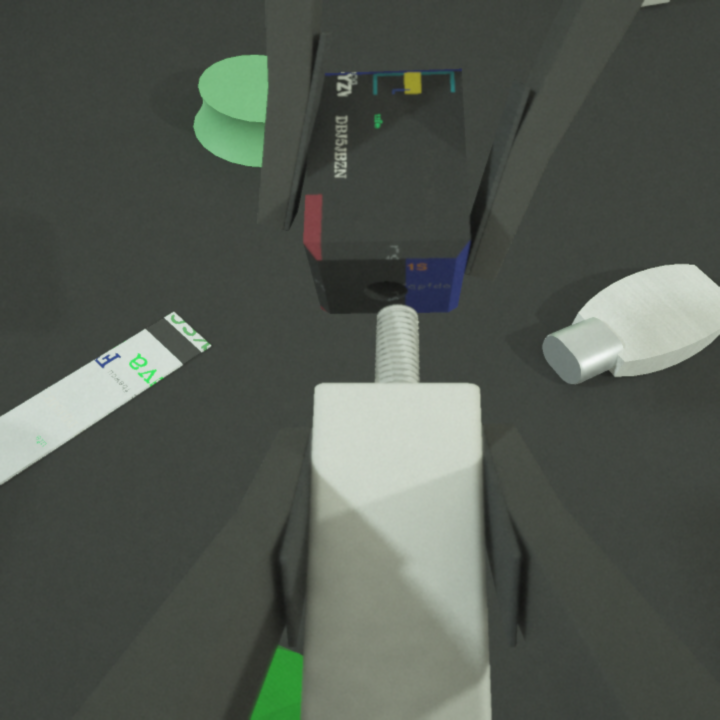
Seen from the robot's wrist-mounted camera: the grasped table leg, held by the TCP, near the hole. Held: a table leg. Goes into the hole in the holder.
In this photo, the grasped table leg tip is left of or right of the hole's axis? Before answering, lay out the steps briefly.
Tip at (397, 317), hole at (386, 291)
Gap along the axis ≈ 5.2 mm
Pushed straight in, it lands at (397, 292)
Its miss has a component of 11.1 px right
Scale that way ≈ 5.21 px/mm
Offset = 11.1 / 5.21 = 2.1 mm
=> right
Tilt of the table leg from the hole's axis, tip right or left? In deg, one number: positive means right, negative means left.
+1
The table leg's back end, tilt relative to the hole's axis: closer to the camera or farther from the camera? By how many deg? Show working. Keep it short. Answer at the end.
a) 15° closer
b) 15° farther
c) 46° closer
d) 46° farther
If it were straight, the table leg would be seen about 66° from end-on
It's seen about 51° from end-on
Its back end leans 66 - 51 = 15° closer to the camera, so its tip points farther from the camera
=> a
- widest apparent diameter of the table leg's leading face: 40 px
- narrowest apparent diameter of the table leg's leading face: 25 px
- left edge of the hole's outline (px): (364, 291)
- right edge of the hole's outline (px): (408, 290)
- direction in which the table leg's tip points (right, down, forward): [0.04, -0.82, 0.57]
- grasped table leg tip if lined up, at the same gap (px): (386, 316)
